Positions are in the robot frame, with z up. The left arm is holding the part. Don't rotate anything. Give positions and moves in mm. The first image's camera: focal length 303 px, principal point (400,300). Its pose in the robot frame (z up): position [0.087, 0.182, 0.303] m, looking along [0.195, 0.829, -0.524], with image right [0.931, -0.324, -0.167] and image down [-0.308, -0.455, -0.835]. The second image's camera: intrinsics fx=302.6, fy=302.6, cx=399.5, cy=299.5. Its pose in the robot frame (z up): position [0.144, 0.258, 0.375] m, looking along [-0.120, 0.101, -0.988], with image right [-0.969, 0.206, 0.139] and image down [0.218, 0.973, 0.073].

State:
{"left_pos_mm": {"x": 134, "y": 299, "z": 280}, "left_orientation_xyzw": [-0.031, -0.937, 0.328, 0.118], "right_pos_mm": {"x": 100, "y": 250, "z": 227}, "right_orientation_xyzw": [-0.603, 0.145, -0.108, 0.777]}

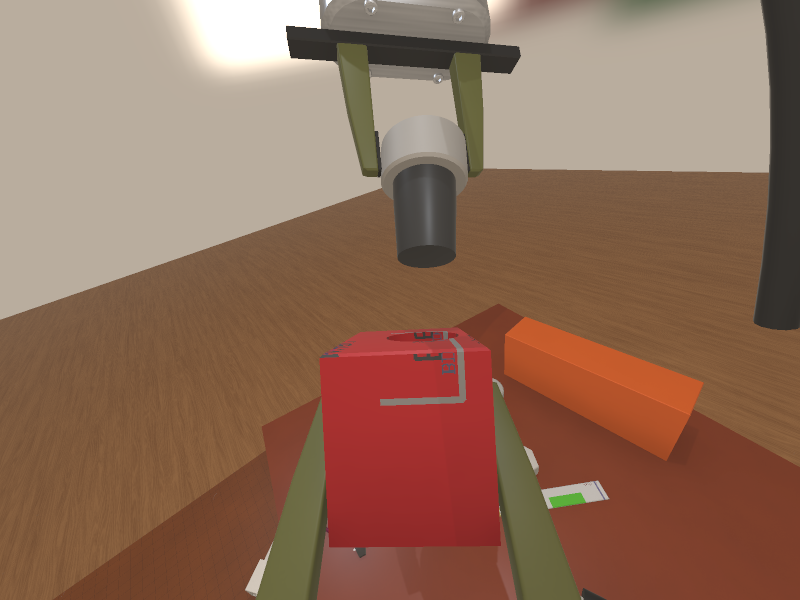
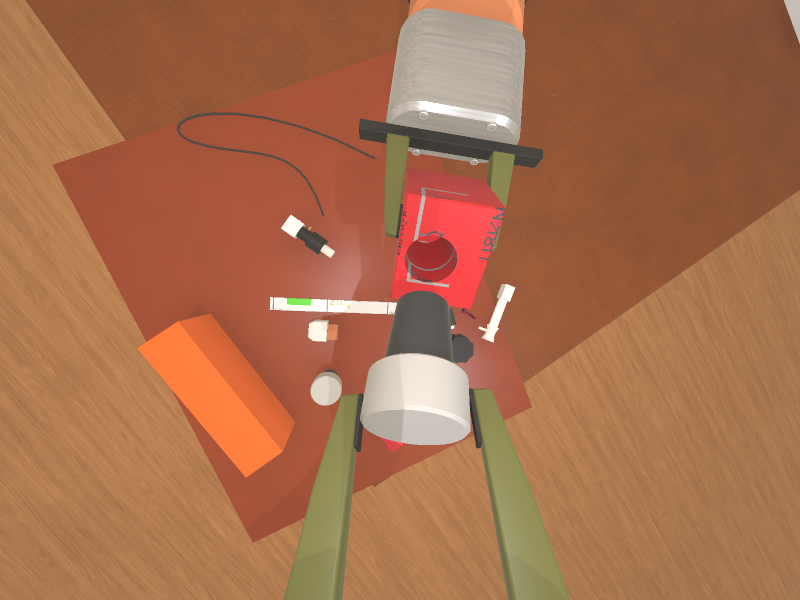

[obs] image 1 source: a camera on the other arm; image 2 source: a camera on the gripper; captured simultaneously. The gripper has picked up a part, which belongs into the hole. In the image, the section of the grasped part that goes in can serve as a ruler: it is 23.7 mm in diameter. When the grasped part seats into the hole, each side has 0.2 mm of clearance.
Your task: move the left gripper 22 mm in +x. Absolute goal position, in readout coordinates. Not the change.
{"x": 156, "y": 299, "z": 280}
